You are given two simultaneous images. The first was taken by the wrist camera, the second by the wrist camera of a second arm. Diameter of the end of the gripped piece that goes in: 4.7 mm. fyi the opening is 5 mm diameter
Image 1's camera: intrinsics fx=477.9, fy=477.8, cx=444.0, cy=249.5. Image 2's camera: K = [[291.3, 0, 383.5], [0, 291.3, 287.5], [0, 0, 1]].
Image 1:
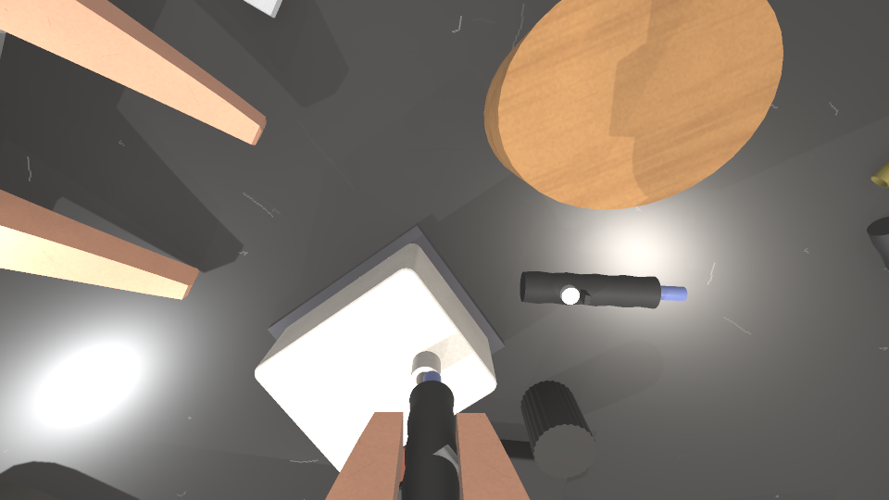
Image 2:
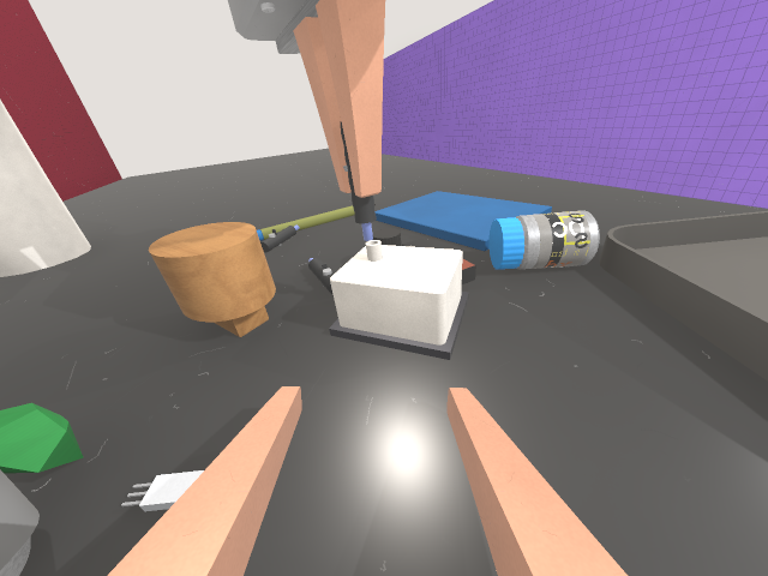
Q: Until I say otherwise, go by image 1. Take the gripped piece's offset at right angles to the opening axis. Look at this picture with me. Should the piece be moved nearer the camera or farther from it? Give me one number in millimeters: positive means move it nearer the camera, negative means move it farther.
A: -1.6 mm
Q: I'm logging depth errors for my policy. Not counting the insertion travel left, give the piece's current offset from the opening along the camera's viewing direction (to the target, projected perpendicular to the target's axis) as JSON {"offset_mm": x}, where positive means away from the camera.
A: {"offset_mm": -1.6}
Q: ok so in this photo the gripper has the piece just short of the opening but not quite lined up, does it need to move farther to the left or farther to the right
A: farther to the left
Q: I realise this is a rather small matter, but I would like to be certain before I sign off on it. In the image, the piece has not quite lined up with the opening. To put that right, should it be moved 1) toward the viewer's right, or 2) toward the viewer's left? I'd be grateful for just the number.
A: 2
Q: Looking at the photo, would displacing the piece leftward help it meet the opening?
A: Yes
